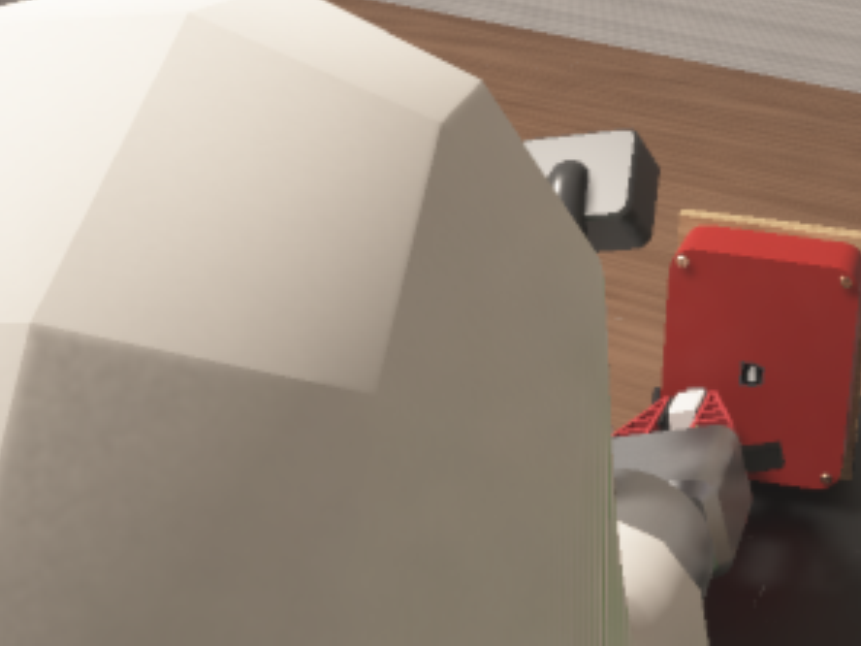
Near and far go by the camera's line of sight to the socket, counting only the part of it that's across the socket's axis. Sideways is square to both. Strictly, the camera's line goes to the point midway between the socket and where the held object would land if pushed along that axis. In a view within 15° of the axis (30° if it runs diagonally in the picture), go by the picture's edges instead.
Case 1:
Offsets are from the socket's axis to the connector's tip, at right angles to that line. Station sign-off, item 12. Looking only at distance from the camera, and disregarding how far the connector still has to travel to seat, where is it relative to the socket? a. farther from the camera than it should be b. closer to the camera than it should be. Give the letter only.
a
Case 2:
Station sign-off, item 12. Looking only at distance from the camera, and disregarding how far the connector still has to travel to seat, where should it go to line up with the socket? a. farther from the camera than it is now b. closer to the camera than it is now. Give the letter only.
b
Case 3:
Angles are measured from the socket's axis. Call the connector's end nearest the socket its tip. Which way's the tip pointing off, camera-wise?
Away from the camera.
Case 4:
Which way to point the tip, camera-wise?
Toward the camera.
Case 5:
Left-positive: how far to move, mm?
-16.7 mm
